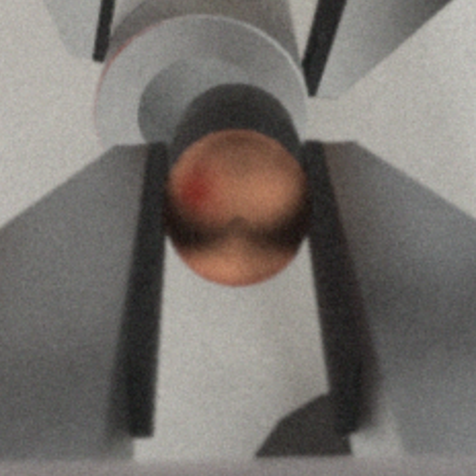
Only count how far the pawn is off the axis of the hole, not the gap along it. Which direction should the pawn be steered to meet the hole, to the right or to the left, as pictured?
It should be steered to the left.
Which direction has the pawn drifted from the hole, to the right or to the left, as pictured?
It has drifted to the right.
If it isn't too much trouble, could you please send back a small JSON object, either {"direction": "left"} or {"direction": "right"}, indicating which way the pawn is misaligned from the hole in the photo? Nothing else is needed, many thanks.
{"direction": "right"}
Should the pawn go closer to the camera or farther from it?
Farther
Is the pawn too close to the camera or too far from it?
Too close
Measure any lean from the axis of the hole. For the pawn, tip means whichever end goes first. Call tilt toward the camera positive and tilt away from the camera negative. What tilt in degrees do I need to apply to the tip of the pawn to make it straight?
+19°
